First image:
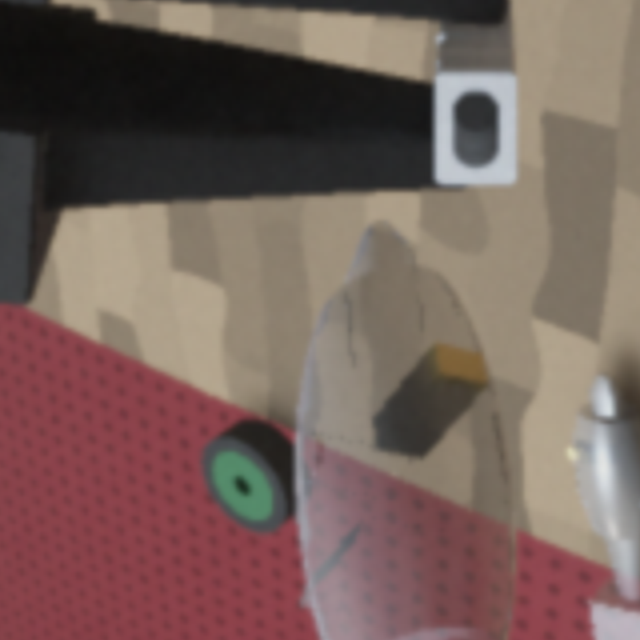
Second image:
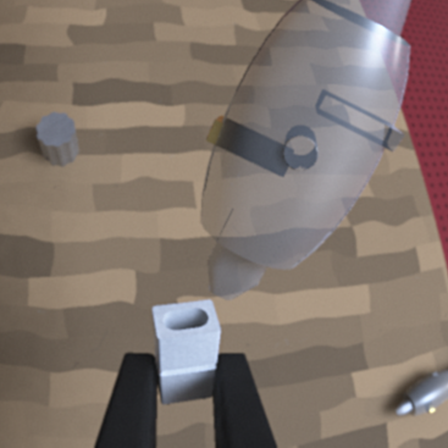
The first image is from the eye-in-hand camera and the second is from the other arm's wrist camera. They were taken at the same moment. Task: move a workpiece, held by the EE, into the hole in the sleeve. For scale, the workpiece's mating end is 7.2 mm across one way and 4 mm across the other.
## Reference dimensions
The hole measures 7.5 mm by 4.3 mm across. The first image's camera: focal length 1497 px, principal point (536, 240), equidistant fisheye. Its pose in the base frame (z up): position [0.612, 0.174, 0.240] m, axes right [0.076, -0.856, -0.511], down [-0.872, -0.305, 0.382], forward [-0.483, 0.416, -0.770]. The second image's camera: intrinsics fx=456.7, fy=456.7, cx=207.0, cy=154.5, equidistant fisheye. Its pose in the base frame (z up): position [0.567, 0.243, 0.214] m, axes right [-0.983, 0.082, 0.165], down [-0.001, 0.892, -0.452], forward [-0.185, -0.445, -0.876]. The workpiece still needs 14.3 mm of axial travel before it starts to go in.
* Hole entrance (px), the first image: (475, 129)
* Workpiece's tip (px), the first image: (376, 233)
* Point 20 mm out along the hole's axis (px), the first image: (475, 231)
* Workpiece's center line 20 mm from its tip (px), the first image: (397, 444)
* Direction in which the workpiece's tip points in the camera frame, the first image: [-0.14, -0.75, 0.65]
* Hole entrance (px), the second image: (185, 318)
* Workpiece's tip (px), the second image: (220, 293)
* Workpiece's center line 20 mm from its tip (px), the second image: (290, 160)
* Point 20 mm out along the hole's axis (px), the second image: (188, 225)
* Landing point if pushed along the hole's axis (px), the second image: (214, 354)
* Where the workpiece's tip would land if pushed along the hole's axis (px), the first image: (386, 160)

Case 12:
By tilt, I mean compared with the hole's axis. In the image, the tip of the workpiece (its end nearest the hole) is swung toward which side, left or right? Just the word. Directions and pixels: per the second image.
left

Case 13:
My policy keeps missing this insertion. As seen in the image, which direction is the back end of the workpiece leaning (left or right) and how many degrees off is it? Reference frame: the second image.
Right, 20 degrees

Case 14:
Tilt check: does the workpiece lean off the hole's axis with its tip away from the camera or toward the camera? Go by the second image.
Toward

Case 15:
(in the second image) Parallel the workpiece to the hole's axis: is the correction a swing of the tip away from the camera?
Yes

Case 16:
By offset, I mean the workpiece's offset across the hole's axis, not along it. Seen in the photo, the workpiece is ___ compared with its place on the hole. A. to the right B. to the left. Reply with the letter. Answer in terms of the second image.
A

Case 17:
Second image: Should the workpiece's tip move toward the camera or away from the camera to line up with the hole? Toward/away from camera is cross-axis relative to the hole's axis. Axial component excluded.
Away

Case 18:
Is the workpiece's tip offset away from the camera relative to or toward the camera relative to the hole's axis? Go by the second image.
Toward

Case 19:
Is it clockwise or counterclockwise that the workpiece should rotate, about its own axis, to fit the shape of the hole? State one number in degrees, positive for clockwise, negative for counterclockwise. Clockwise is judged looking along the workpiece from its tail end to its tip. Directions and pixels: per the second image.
-28
